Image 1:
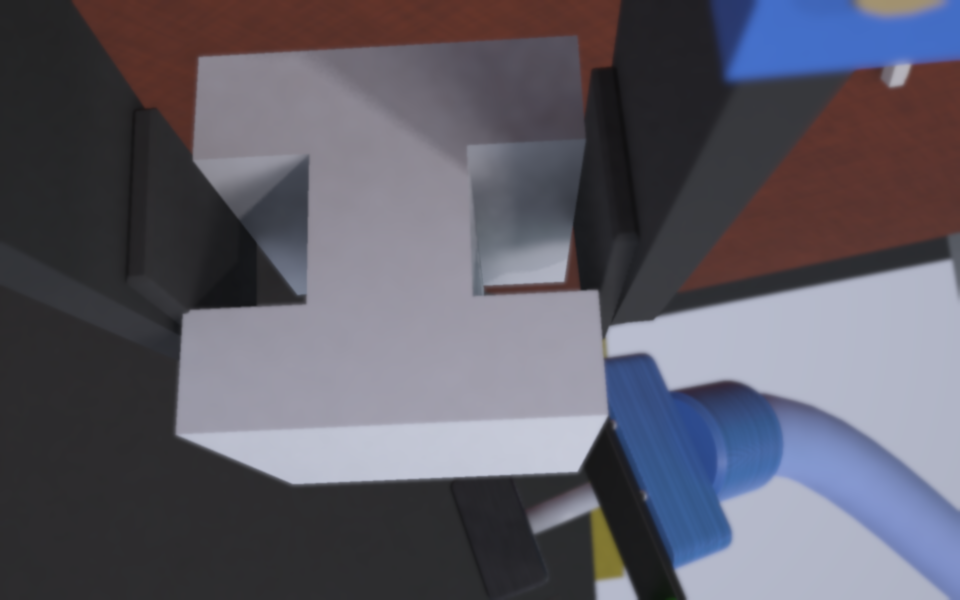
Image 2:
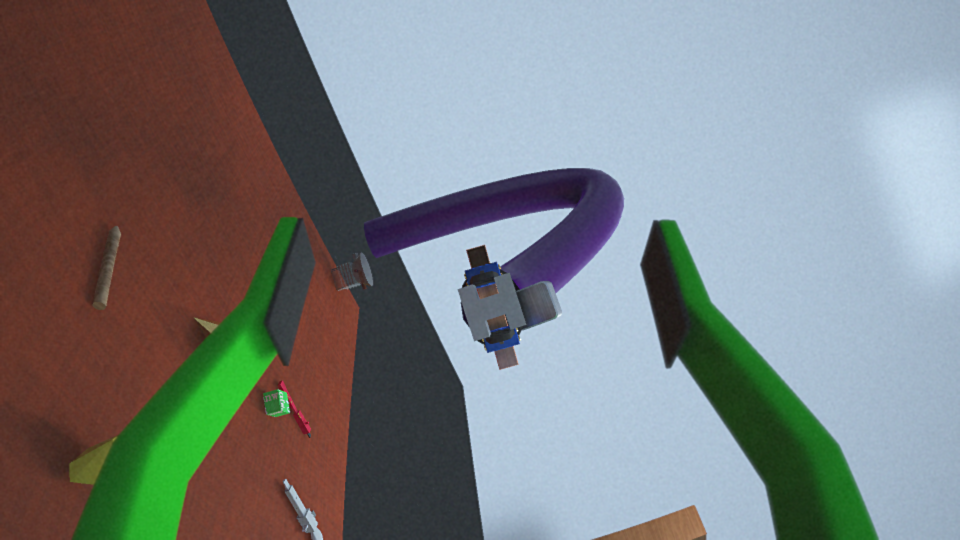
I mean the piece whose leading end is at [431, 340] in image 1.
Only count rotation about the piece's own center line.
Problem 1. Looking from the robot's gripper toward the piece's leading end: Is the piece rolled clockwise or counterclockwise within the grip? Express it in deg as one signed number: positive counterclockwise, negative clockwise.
-2

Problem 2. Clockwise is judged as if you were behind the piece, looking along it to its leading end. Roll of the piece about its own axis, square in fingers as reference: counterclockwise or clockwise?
clockwise

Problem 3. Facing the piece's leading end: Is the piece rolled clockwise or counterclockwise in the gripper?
counterclockwise

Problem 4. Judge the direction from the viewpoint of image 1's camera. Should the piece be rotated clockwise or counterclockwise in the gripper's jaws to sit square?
counterclockwise
